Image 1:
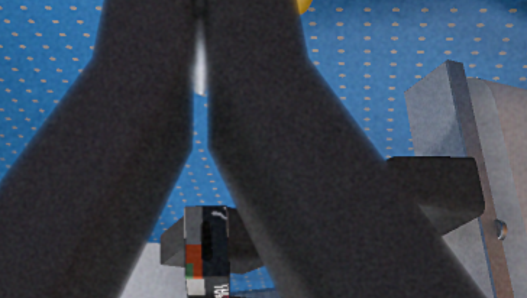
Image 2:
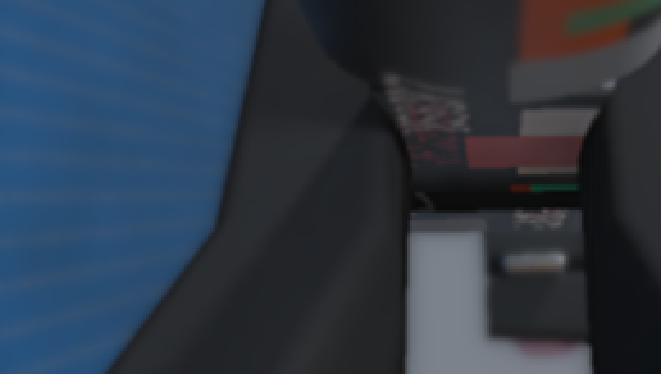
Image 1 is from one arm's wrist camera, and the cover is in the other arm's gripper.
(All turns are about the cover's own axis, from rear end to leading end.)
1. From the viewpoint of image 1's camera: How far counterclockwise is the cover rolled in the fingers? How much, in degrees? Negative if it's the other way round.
0
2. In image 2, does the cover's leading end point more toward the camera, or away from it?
away
